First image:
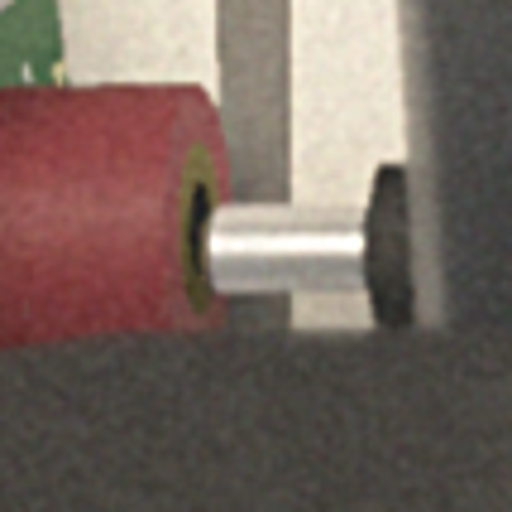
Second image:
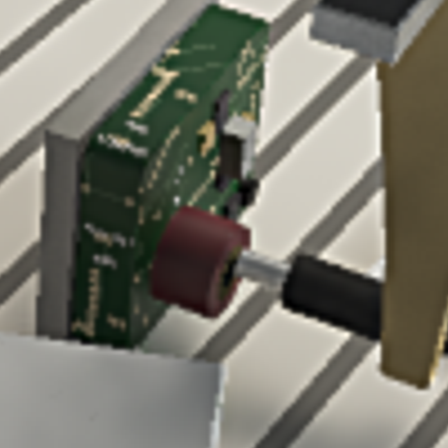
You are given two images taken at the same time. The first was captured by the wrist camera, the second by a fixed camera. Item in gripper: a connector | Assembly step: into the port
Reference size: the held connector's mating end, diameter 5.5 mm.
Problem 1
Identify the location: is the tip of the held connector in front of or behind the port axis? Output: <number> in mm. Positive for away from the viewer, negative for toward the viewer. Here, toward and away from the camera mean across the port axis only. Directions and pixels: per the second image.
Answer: -2
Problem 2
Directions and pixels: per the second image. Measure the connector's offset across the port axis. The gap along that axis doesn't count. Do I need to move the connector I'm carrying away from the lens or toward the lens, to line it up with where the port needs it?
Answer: I need to move it away from the lens.
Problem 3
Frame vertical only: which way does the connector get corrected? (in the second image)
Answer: Toward the bottom
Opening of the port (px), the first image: [199, 228]
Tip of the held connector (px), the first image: [207, 249]
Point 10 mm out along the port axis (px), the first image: [355, 226]
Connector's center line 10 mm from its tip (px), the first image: [365, 248]
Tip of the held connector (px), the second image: [237, 261]
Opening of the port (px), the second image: [229, 273]
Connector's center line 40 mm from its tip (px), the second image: [442, 333]
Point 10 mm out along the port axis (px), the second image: [279, 291]
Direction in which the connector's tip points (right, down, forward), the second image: [-0.87, -0.31, 0.39]
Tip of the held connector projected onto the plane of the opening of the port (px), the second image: [231, 259]
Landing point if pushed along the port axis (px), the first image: [188, 249]
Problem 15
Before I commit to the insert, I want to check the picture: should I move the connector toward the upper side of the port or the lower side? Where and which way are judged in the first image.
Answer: Move it toward the upper side in the picture.
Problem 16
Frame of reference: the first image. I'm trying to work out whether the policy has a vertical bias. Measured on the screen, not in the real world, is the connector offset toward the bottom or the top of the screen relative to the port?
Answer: Bottom
